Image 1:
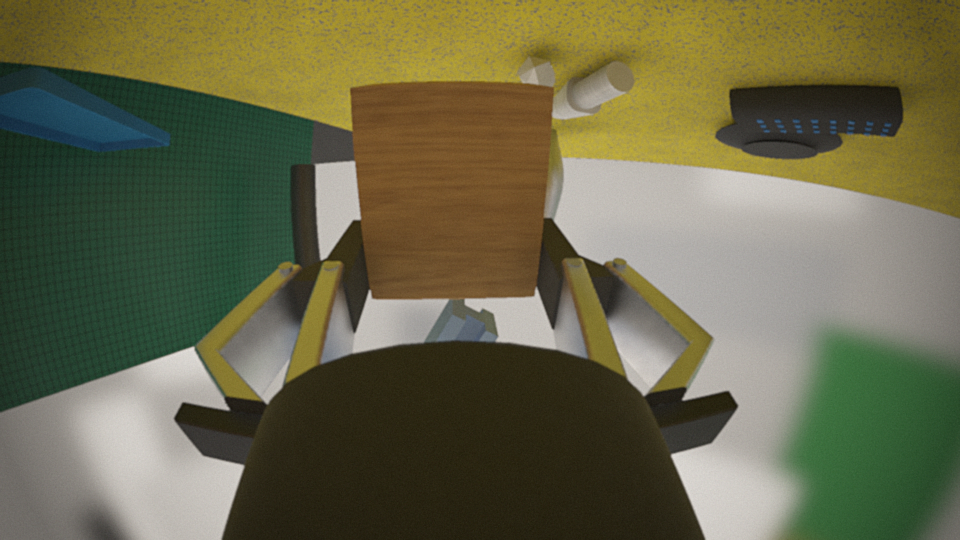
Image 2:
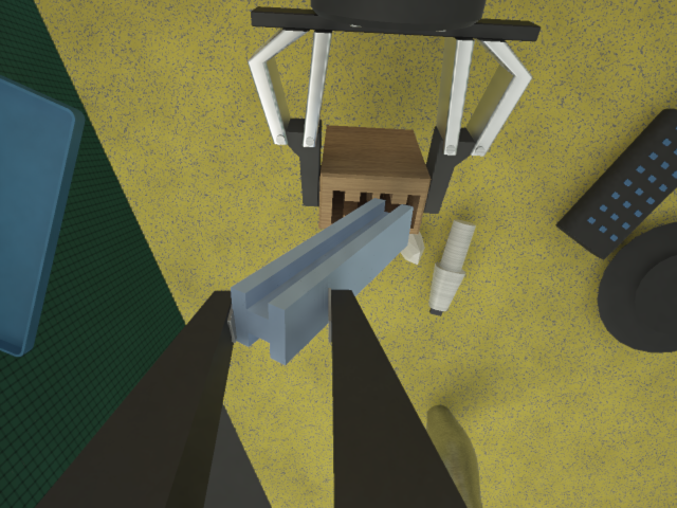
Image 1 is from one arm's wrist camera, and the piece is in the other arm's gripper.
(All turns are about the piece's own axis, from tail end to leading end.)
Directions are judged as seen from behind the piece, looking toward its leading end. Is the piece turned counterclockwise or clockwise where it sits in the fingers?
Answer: Clockwise
